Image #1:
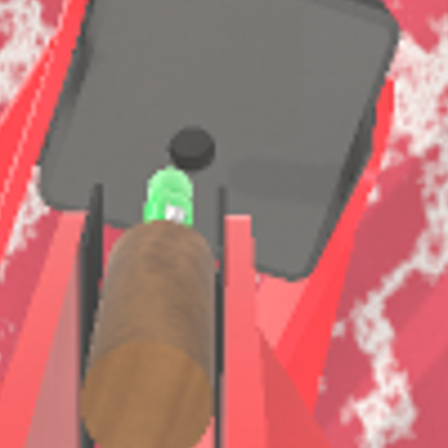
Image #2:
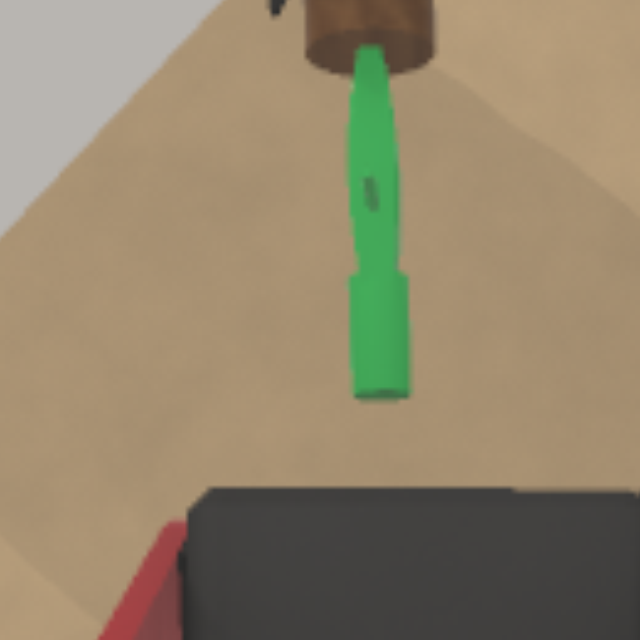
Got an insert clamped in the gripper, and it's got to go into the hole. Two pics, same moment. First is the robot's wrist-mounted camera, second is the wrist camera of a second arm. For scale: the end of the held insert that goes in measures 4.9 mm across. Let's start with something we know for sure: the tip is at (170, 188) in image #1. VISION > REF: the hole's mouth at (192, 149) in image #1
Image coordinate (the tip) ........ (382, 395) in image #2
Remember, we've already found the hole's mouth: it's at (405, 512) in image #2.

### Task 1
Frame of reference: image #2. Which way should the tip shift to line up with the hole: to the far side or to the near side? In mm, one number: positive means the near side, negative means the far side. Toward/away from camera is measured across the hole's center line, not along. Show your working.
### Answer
Image #2: tip at (382, 395), hole at (405, 512)
Image #1: tip at (170, 188), hole at (192, 149)
Let g be the gap along the axis, d the offset away from image #2's camera, and s the offset to the right in image #2
s ≈ -2.0 mm
In image #2 it looks 9.3 mm out along the axis: 0.99 g - 0.16 d = 9.3
In image #1 it looks 4.1 mm out along the axis: 0.26 g - 0.9 d + 0.35 s = 4.1
Solving: g = 8.9 mm, d = -2.7 mm
Final answer: -2.7
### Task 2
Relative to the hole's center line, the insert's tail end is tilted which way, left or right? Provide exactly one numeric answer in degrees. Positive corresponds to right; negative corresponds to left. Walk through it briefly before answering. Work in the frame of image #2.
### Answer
Tip at (382, 395)
30 mm back along its center line: (370, 39)
If it were straight, that would be at (386, 41)
The difference has a component of 16.2 px left
At about 12.15 px/mm, that's 16.2 / 12.15 = 1.3 mm
Its tail end leans asin(1.3 / 30) = 2° that way, so its tip points right
Final answer: -2
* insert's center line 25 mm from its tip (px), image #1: (162, 259)
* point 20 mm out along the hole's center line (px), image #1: (197, 198)
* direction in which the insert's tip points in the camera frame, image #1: [-0.02, -0.28, 0.96]
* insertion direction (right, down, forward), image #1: [-0.07, -0.28, 0.96]
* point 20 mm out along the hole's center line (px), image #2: (408, 272)
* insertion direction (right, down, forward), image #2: [0.00, 0.99, -0.17]
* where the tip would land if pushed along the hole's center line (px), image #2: (380, 506)
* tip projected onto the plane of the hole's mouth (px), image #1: (169, 167)
